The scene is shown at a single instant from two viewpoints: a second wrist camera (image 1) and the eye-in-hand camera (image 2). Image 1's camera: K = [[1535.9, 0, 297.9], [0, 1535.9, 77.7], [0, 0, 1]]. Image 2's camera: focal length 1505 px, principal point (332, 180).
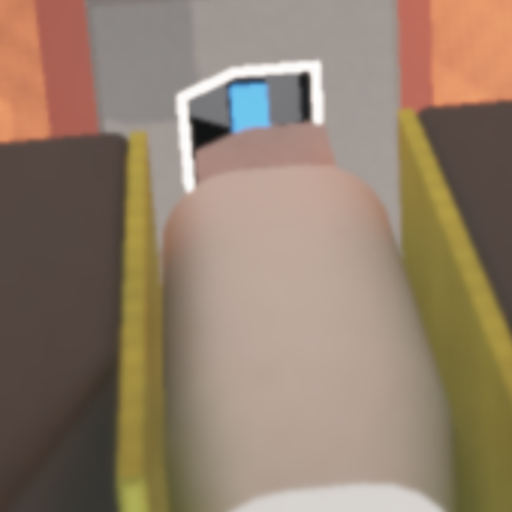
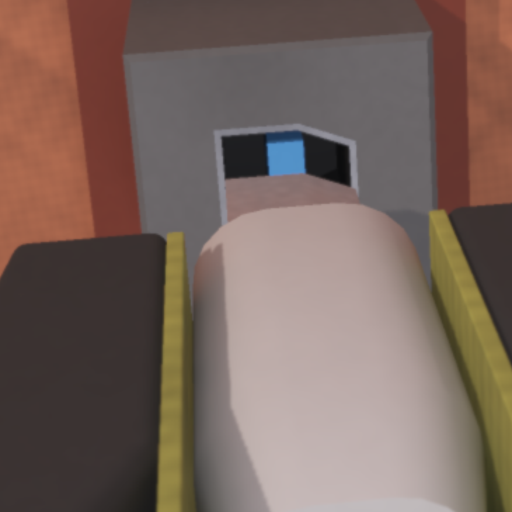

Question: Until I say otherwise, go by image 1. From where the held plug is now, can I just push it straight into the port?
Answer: Yes. It's lined up and straight, so guide it straight in.
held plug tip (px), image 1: (262, 189)
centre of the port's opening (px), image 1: (252, 138)
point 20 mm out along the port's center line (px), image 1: (278, 297)
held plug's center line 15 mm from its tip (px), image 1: (284, 321)
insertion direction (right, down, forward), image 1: [-0.09, -0.35, 0.93]
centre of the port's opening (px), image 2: (289, 195)
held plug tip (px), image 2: (294, 238)
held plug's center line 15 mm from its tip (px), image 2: (314, 360)
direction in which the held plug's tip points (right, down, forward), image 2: [-0.09, -0.35, 0.93]
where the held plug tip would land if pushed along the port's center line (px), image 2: (287, 193)
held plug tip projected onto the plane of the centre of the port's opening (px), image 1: (254, 140)
